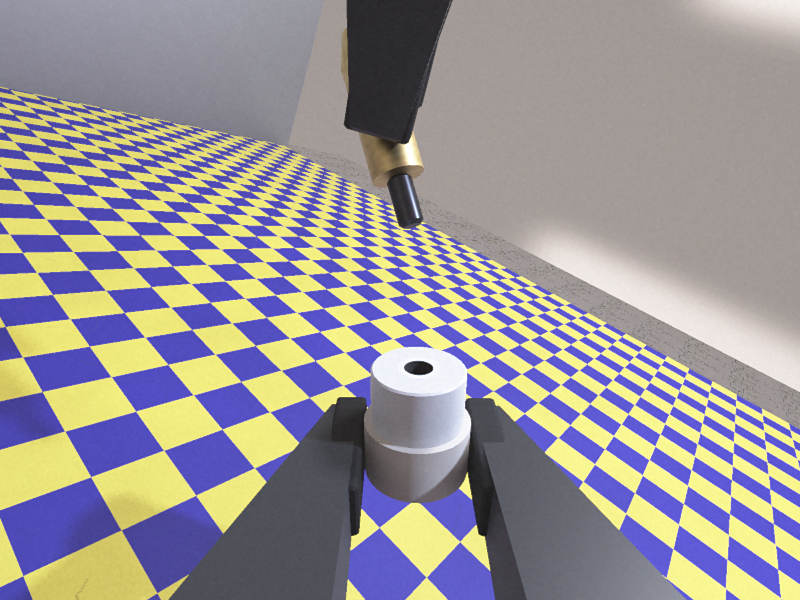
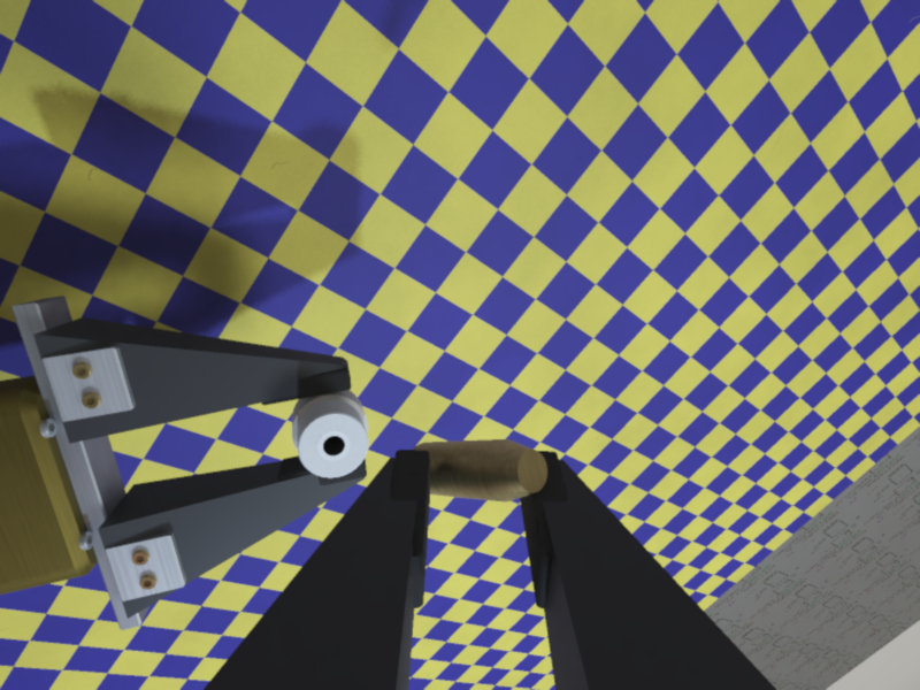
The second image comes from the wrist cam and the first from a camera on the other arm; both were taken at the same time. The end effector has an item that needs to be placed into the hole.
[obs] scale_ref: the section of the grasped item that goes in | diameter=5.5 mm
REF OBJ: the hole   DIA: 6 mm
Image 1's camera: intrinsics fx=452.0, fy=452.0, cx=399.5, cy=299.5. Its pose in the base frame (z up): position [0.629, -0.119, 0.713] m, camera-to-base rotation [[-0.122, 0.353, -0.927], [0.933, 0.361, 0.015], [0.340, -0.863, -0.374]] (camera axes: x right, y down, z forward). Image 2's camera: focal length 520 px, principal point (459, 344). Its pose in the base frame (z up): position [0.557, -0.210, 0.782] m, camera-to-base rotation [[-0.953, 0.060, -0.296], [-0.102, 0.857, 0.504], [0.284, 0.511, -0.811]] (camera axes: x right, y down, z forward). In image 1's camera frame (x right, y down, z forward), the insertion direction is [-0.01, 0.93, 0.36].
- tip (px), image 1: (412, 226)
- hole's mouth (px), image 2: (333, 445)
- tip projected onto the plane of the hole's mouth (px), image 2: (383, 429)
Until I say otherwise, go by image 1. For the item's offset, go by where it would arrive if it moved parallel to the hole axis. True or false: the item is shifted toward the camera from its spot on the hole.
False
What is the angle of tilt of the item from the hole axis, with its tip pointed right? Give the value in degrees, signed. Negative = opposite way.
17.0
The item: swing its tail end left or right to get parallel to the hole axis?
right
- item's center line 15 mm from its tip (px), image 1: (393, 158)
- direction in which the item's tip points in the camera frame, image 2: [-0.61, 0.17, 0.77]
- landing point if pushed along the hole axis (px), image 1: (409, 336)
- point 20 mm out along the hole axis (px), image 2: (340, 476)
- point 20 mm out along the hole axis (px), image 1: (421, 273)
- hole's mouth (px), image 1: (418, 367)
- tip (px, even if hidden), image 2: (401, 467)
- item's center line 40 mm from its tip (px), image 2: (517, 470)
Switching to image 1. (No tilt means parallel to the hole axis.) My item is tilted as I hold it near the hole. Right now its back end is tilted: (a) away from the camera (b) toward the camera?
a
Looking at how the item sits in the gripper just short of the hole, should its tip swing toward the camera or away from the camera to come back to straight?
Its tip should swing 24.1° away from the camera.
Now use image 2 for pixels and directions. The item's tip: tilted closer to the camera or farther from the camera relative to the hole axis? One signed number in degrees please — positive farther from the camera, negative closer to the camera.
14.1
